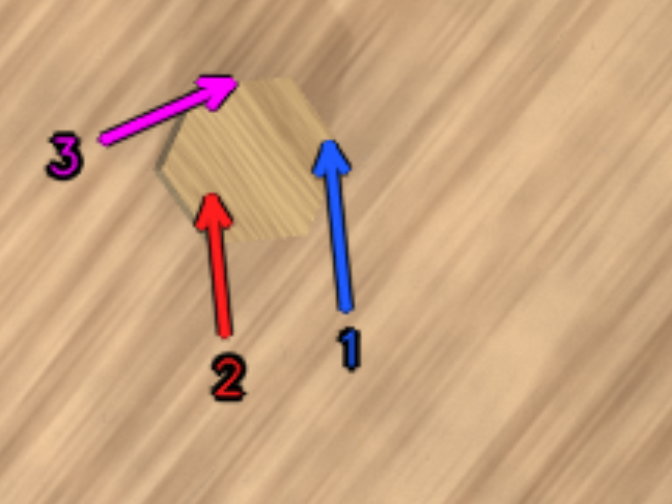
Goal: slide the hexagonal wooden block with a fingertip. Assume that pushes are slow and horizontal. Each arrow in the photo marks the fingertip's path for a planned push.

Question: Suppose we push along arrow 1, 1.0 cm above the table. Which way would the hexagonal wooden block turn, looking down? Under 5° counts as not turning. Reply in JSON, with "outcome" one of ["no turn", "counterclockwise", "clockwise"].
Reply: {"outcome": "counterclockwise"}
